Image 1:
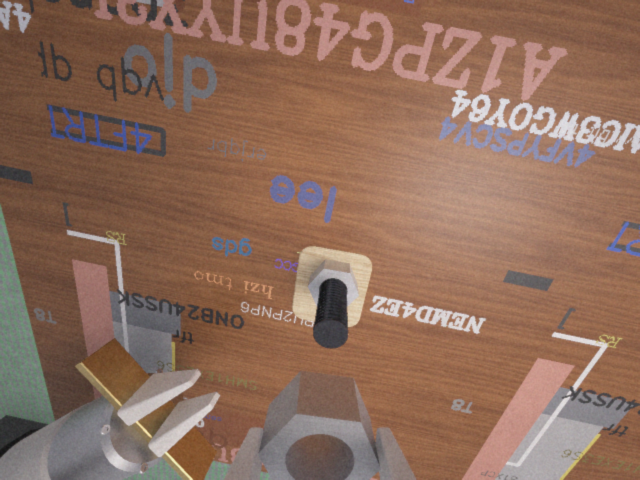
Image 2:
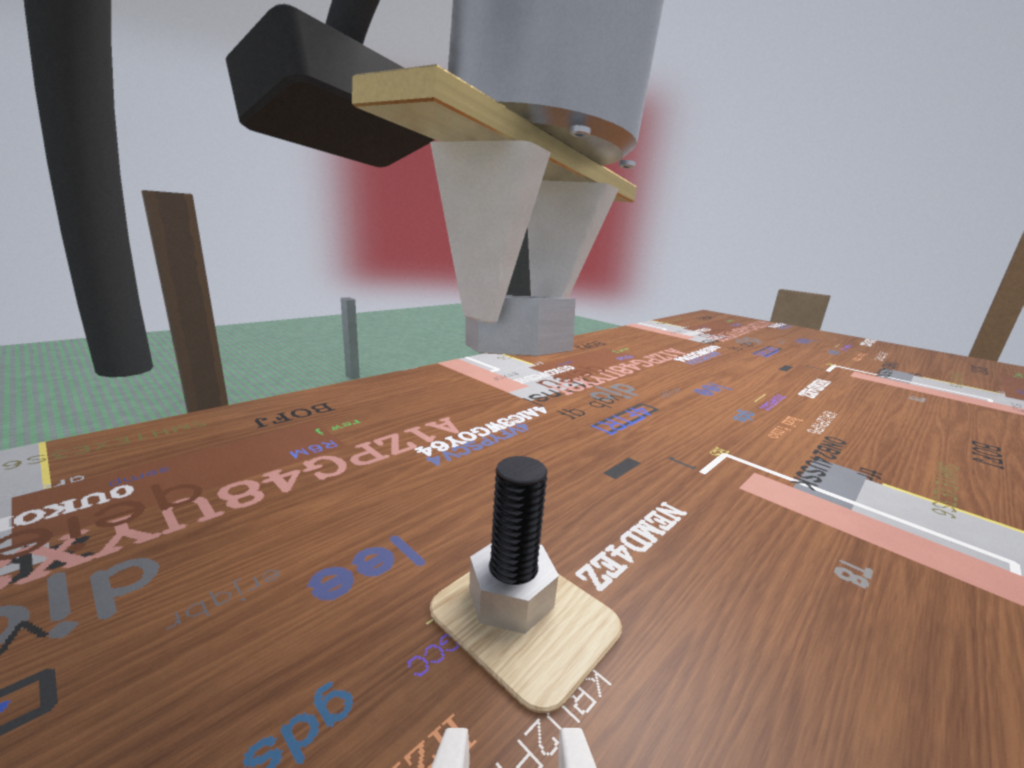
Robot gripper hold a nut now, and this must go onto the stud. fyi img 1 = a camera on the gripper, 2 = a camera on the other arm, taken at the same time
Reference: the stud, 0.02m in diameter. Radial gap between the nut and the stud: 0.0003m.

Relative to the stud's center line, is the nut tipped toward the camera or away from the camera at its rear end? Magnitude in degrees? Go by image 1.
Toward, 6°
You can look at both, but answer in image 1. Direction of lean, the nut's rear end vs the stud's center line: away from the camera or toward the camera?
Toward
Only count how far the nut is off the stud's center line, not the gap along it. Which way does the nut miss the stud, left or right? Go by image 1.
left
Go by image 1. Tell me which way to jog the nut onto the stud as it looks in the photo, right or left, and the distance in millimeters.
Right, 2.1 millimeters
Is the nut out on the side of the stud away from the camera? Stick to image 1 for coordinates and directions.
No
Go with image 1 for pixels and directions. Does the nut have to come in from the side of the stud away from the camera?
No
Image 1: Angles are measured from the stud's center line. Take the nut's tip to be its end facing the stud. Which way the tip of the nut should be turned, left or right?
It should be turned to the right.
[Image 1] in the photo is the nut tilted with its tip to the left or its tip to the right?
left
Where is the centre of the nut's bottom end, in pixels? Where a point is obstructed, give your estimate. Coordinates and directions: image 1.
[319, 410]
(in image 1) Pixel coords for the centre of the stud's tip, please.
[330, 335]
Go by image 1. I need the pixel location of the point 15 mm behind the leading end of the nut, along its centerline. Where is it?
[319, 454]
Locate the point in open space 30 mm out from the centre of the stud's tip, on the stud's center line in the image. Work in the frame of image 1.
[327, 383]
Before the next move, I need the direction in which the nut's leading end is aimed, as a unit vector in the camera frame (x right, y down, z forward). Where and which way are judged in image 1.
[0.00, -0.22, 0.97]
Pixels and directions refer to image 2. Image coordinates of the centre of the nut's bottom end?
[518, 348]
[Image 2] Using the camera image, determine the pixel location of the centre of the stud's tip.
[522, 467]
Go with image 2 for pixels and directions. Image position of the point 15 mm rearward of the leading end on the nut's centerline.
[519, 303]
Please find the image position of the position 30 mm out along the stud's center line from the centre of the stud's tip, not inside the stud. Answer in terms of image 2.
[528, 392]
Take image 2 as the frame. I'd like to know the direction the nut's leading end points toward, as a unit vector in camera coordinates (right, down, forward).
[-0.02, 0.97, 0.23]
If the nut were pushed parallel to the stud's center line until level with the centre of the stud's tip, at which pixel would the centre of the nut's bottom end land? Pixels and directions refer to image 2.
[509, 465]
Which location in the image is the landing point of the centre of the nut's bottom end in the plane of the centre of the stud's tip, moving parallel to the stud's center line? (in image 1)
[327, 328]
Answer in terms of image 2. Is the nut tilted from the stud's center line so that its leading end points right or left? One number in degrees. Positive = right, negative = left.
3
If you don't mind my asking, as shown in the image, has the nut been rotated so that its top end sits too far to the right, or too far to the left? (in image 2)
Its top end sits 3° too far to the left.
